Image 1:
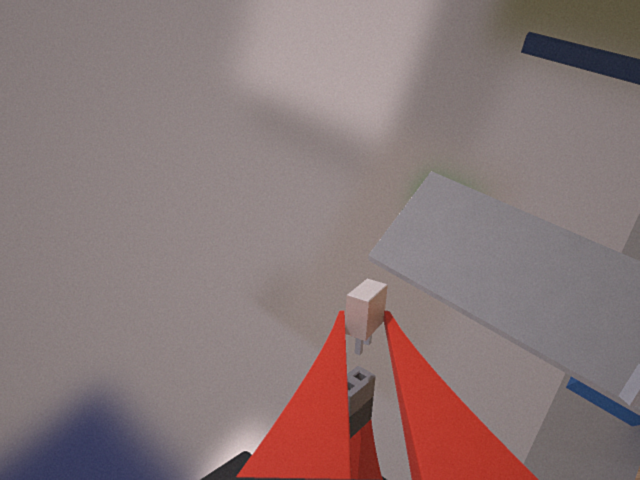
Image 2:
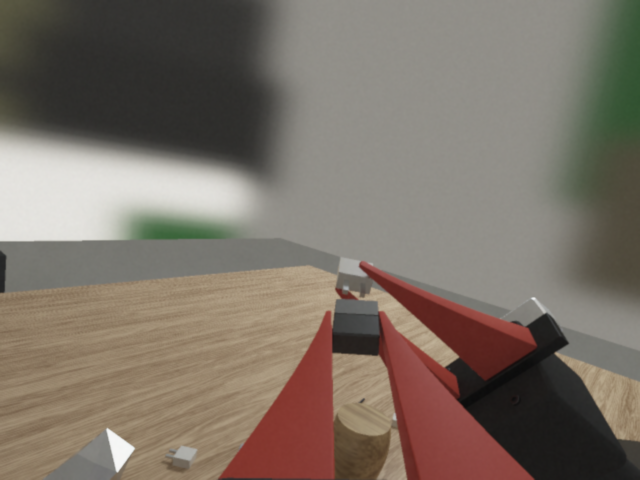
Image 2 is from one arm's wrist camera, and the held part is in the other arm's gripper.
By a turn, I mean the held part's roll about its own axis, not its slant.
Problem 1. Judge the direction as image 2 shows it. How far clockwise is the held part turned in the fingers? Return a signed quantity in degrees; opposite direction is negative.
-30
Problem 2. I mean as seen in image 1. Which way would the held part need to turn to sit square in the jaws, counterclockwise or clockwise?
Counterclockwise
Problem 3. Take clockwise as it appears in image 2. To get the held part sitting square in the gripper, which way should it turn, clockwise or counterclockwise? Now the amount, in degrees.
30° clockwise
